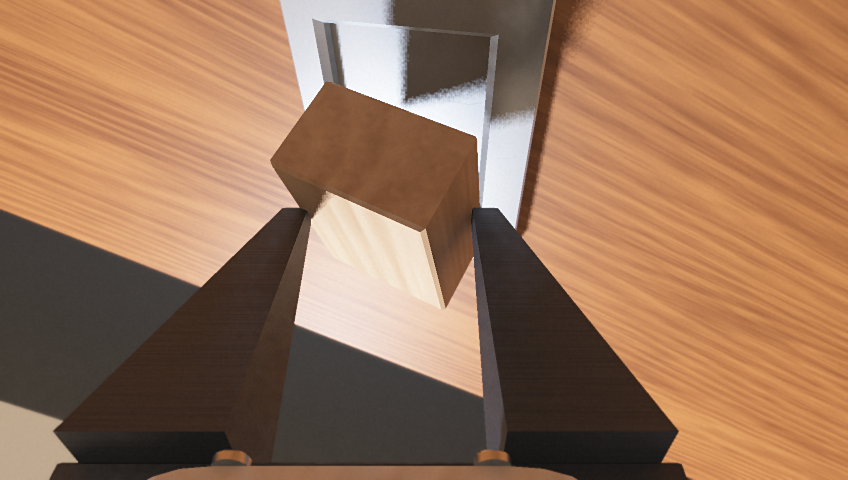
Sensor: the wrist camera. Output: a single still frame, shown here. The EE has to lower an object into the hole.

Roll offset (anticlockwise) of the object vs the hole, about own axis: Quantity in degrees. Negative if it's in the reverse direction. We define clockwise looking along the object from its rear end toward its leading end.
0

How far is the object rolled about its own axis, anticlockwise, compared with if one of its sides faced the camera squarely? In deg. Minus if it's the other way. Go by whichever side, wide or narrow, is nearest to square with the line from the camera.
+22

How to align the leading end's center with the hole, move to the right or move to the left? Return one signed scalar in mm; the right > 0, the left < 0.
-5.2

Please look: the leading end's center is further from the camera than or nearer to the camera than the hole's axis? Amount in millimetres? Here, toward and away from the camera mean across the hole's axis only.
nearer, 4.3 mm

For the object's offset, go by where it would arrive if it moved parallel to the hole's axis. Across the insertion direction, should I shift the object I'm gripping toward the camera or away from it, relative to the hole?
I should shift it away from the camera.

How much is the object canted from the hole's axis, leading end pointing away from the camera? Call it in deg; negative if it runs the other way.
-20

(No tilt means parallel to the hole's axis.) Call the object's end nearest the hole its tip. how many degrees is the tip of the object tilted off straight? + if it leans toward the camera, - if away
+20°

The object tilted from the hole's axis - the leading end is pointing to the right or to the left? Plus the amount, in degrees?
right, 13°
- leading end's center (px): [415, 169]
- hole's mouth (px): [408, 125]
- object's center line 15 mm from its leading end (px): [386, 217]
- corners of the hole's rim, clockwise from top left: [320, 26], [489, 41], [476, 203], [348, 187]
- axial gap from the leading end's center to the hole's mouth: 19.8 mm
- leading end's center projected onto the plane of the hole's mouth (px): [429, 120]
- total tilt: 24°
